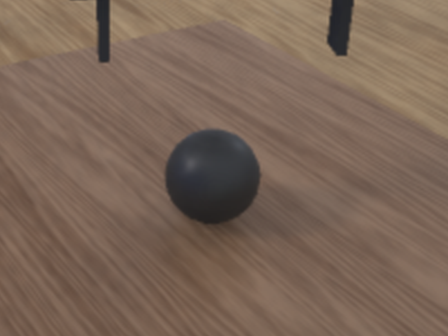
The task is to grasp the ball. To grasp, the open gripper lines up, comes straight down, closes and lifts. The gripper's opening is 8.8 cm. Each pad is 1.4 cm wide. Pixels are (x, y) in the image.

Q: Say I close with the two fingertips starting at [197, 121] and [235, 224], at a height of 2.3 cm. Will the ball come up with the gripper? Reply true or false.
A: true
